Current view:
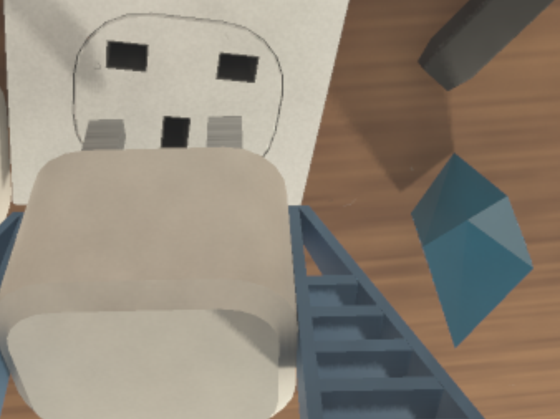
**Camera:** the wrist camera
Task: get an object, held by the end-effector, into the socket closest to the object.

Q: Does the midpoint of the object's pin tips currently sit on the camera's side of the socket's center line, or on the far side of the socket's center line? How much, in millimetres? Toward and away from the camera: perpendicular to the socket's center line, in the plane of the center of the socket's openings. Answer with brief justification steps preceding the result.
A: Tip at [171, 165], socket at [178, 105]
Gap along the axis ≈ 13.0 mm
Pushed straight in, it lands at [170, 133]
Its miss has a component of 27.8 px away from the camera
Scale that way ≈ 4.3 px/mm
Offset = 27.8 / 4.3 = 6.5 mm
Answer: 6.5 mm to the far side
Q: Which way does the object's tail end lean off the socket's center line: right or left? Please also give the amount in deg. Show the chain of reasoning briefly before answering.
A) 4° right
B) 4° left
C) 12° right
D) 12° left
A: Tip at [171, 165]
30 mm back along its center line: [159, 277]
If it were straight, that would be at [173, 259]
The difference has a component of 14.1 px left
At about 6.13 px/mm, that's 14.1 / 6.13 = 2.3 mm
Its tail end leans asin(2.3 / 30) = 4° that way, so its tip points right
Answer: B
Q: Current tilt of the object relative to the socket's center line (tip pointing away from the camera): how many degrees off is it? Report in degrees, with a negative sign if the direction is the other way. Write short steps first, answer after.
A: Tip at [171, 165]
30 mm back along its center line: [159, 277]
If it were straight, that would be at [173, 259]
The difference has a component of 19.0 px away from the camera
At about 4.74 px/mm, that's 19.0 / 4.74 = 4.0 mm
Its tail end leans asin(4.0 / 30) = 8° that way, so its tip points towards the camera
Answer: -8
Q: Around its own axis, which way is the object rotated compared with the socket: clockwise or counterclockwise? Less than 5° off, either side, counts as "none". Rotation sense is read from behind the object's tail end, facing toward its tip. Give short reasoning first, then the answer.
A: Across its tip, its midline runs from [99, 166] to [243, 163]
Matched to the socket, that would run from [98, 156] to [242, 173]
So it's rolled about 10° counterclockwise
Answer: counterclockwise
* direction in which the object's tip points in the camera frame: [0.00, -0.69, 0.73]
